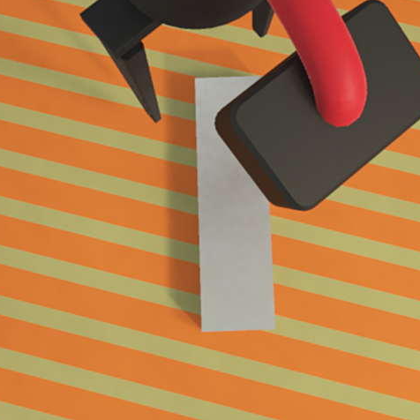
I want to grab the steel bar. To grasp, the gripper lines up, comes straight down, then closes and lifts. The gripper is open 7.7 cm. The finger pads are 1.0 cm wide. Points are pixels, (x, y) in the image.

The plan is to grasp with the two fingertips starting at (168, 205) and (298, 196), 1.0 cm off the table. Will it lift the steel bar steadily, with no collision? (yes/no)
yes
